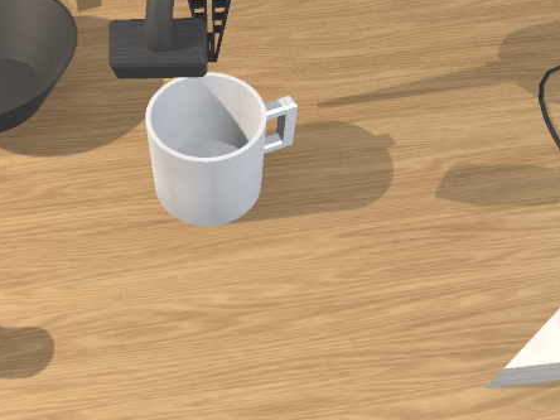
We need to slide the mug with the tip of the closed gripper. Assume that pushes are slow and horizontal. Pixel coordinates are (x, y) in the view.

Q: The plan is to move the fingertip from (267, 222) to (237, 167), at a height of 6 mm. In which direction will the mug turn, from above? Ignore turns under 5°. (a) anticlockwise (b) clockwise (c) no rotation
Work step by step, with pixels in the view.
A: In the view, it goes mostly up.
The center of mass is at (214, 153). Projected to the push's height, it's at (214, 173).
The push's line passes right of the center of mass.
Pushing up, right of the center of mass, turns it counterclockwise.
Answer: a
